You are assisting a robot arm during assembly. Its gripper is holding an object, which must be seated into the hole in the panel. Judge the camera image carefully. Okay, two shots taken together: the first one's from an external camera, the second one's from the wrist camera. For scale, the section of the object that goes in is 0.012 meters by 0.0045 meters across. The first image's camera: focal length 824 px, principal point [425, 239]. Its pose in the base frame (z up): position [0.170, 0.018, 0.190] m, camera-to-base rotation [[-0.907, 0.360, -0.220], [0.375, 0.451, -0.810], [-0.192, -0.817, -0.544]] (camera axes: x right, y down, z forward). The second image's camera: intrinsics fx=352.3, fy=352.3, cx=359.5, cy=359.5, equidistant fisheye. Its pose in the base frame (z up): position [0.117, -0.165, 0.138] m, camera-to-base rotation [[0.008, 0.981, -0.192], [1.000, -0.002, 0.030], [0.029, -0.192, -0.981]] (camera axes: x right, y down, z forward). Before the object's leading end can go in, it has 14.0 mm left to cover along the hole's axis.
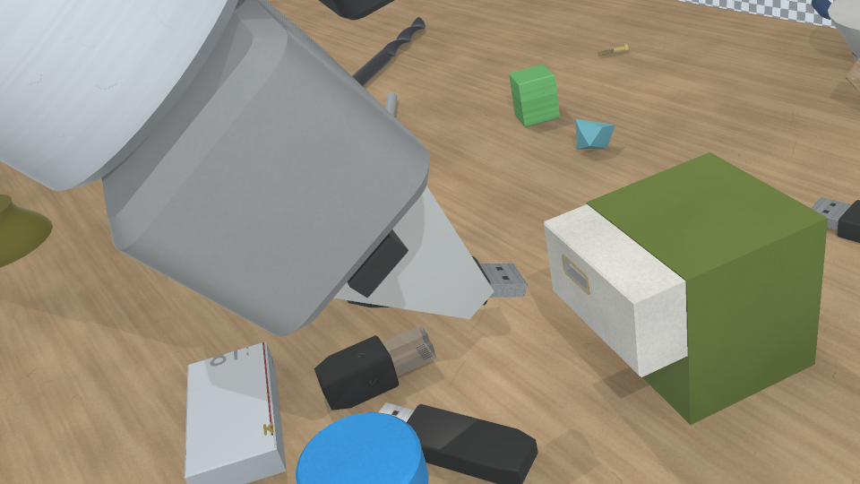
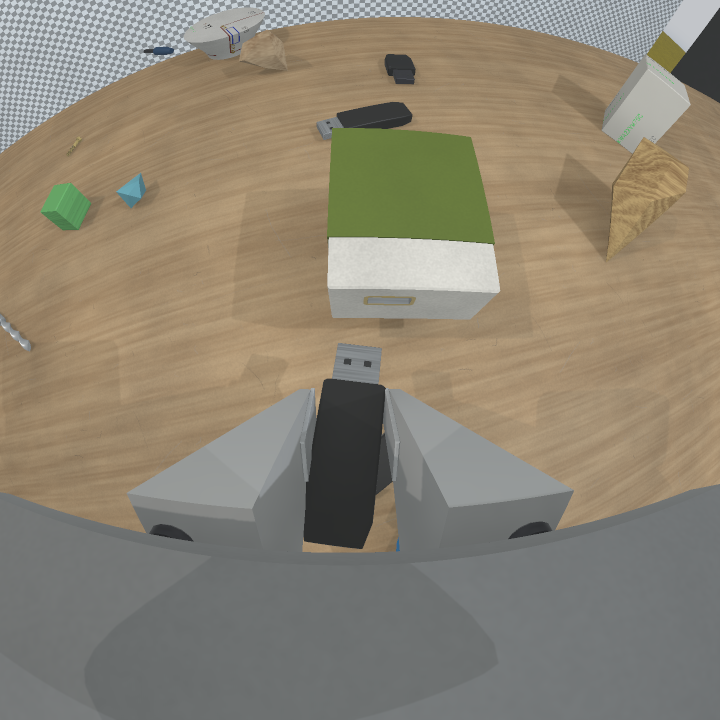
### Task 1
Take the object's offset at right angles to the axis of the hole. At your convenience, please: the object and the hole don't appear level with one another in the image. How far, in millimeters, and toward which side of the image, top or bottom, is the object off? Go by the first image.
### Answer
Toward the top, 4.9 mm
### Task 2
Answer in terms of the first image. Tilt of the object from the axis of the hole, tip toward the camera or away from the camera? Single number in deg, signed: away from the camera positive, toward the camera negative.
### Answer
7
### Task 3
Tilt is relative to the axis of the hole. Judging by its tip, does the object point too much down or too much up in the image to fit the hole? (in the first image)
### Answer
down
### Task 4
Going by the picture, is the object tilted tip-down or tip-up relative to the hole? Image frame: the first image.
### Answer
tip-down
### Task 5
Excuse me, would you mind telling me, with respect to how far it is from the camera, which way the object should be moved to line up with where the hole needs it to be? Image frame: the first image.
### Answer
Nearer the camera
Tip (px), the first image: [519, 279]
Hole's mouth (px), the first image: [575, 274]
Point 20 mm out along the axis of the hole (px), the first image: [514, 300]
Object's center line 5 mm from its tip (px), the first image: [503, 279]
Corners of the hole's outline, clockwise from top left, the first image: [563, 257], [586, 277], [587, 291], [565, 270]
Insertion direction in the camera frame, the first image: [0.91, -0.36, 0.22]
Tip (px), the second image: [359, 349]
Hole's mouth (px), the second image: [389, 300]
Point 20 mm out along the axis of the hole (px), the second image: [391, 370]
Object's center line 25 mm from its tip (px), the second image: [348, 435]
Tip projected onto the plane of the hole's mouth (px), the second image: [359, 301]
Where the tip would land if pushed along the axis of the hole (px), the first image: [560, 262]
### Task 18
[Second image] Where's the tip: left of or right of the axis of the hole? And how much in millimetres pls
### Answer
8.6 mm left
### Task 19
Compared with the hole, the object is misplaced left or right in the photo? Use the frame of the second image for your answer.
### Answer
Left
